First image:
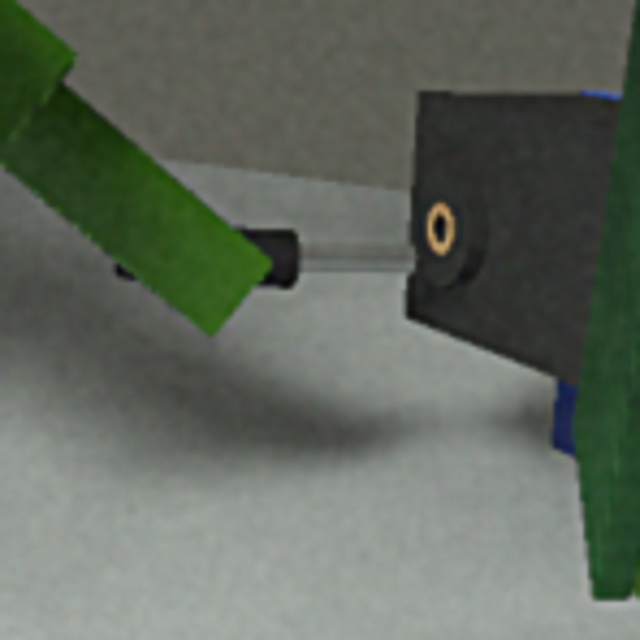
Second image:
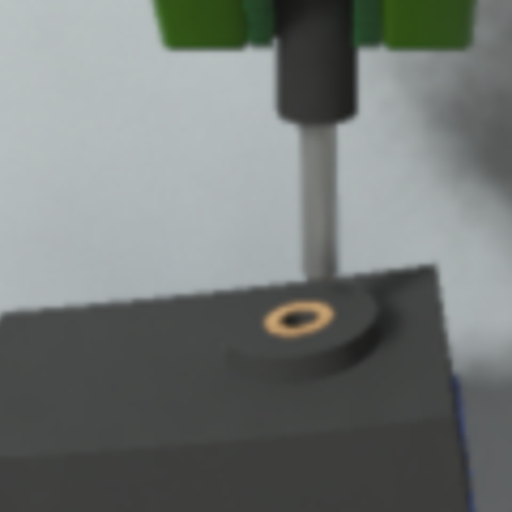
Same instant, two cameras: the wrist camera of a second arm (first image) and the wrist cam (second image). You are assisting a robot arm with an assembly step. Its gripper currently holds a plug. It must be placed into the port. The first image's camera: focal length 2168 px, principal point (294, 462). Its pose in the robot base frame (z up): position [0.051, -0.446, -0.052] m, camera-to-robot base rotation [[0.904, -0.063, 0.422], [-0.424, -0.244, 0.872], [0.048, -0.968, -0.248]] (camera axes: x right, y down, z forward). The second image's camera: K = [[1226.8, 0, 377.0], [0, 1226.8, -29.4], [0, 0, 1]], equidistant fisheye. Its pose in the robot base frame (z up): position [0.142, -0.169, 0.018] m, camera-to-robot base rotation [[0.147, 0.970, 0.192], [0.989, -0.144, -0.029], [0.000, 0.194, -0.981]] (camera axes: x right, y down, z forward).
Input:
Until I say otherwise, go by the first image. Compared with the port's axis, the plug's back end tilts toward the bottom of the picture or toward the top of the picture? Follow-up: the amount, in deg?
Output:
Up, 2°
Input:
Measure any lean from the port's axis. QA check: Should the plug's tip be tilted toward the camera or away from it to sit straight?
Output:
The tip should be tilted 8° away from the camera.
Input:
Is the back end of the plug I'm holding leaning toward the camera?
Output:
No.
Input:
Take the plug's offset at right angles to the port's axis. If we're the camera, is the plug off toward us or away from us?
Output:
away from us
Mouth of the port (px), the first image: (440, 228)
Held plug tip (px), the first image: (415, 259)
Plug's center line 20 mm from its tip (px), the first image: (277, 258)
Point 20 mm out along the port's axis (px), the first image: (310, 230)
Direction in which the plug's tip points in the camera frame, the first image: [0.96, -0.02, 0.29]
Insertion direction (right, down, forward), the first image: [0.90, -0.06, 0.42]
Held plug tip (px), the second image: (319, 276)
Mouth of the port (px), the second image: (298, 318)
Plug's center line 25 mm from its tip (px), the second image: (316, 45)
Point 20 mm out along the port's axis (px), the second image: (264, 136)
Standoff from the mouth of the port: 2.3 mm
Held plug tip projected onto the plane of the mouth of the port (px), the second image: (323, 295)
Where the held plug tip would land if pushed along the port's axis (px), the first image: (430, 258)
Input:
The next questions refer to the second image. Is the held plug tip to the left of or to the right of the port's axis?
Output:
Right
